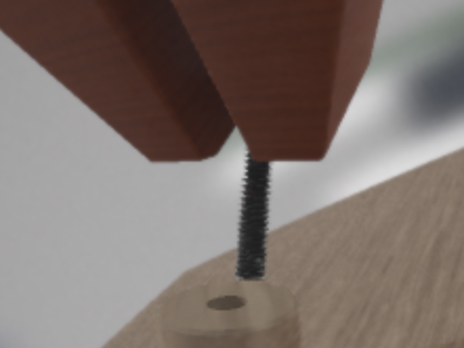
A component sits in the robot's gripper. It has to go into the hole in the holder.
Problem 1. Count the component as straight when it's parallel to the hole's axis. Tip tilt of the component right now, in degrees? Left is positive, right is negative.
+7.3°
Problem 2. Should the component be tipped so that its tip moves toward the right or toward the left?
Its tip should move toward the right.
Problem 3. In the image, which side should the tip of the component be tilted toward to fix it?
Right
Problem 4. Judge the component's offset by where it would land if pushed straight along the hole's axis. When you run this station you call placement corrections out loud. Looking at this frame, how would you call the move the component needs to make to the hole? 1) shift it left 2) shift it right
1
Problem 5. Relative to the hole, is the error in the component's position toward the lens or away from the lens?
Toward the lens
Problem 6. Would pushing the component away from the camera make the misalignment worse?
No
